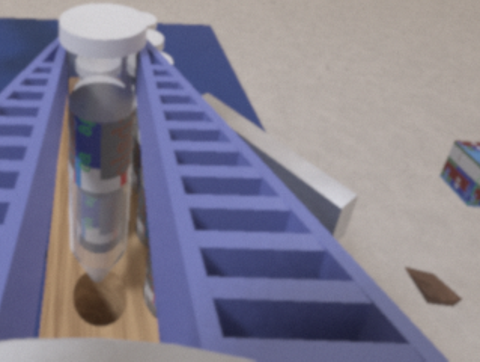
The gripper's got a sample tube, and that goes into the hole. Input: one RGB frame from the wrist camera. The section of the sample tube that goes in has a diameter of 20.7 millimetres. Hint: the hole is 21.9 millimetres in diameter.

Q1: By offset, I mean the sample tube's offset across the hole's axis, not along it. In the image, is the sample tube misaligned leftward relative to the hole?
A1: Yes
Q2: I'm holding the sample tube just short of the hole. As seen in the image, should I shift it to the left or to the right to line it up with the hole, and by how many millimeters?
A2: To the right, 1.2 mm
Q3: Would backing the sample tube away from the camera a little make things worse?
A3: No
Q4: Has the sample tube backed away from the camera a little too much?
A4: No
